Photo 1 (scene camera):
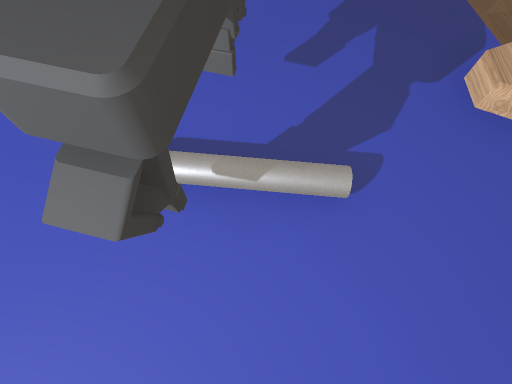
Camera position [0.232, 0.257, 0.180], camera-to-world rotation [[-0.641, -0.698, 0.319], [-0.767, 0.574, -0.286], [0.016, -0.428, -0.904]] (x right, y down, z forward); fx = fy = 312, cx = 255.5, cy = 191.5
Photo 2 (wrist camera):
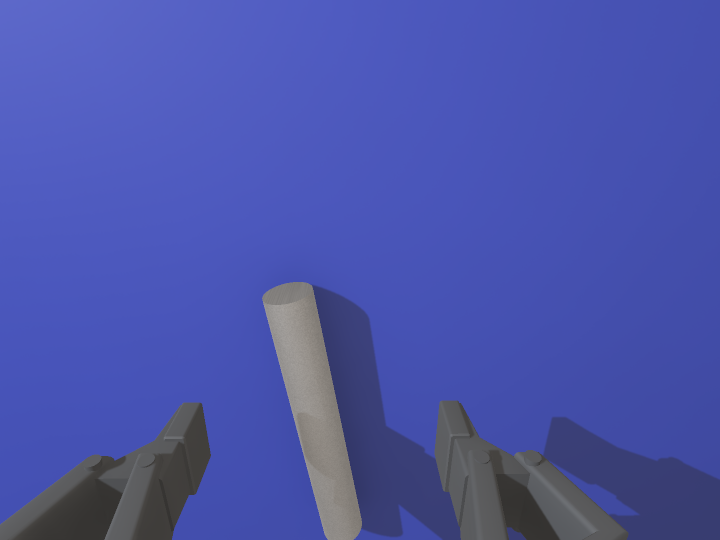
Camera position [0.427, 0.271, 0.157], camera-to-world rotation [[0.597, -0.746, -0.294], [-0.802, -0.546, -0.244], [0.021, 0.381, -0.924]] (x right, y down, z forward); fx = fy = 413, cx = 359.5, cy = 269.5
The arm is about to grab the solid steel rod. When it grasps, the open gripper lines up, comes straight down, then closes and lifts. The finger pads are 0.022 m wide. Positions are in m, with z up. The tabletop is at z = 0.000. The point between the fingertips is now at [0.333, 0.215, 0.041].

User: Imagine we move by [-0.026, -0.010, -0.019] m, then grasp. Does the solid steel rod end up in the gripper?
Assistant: No
